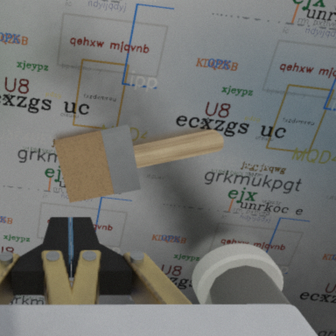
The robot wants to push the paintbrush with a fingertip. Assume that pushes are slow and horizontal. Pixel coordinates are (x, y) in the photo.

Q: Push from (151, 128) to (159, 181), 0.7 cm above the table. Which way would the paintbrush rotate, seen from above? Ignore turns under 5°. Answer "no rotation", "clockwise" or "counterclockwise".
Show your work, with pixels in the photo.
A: In the photo, it goes mostly down.
The center of mass is at (122, 159).
The push's line passes right of the center of mass.
Pushing down, right of the center of mass, turns it clockwise.
Answer: clockwise
